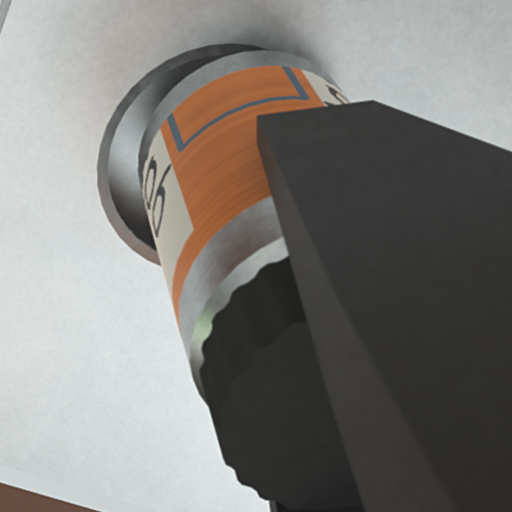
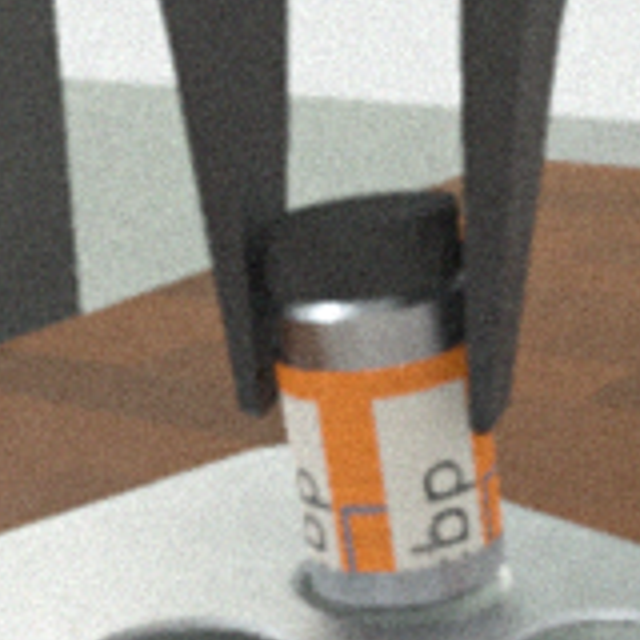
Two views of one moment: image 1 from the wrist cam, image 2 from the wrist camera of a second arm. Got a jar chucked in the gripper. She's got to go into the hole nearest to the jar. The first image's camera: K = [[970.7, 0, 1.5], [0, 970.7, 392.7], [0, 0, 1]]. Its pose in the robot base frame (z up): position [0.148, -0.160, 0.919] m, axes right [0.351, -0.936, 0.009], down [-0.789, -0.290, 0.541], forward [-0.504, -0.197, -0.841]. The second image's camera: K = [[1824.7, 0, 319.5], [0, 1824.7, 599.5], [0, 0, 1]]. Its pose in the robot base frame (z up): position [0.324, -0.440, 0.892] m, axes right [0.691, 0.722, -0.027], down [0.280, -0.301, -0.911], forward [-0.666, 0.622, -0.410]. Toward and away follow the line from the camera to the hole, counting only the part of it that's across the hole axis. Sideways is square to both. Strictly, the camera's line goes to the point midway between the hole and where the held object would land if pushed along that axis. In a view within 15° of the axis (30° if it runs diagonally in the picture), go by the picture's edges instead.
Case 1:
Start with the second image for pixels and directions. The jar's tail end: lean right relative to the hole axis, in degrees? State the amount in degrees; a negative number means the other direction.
-7.2

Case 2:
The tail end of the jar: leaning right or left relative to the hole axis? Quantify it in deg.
7.2 degrees left

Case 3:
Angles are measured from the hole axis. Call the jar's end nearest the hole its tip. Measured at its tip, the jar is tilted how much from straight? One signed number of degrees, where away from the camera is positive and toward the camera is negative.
-2.3°

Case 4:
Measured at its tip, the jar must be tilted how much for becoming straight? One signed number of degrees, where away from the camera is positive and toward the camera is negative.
+2.3°

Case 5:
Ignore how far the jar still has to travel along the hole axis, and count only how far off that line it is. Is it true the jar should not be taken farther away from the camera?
No

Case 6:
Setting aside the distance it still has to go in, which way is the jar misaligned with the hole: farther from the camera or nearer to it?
Nearer

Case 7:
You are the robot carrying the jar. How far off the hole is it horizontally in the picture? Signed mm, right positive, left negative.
+1.9 mm
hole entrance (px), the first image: (215, 166)
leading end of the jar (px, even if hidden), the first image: (241, 150)
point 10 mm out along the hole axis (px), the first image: (227, 187)
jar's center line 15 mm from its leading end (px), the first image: (261, 193)
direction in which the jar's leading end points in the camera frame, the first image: [-0.02, -0.65, 0.76]
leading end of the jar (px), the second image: (410, 577)
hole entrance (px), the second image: (400, 578)
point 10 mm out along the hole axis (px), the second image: (399, 528)
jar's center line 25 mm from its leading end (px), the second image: (392, 448)
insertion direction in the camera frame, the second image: [0.03, 0.91, 0.41]
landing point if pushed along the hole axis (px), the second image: (410, 588)
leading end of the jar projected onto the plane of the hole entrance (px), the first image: (238, 146)
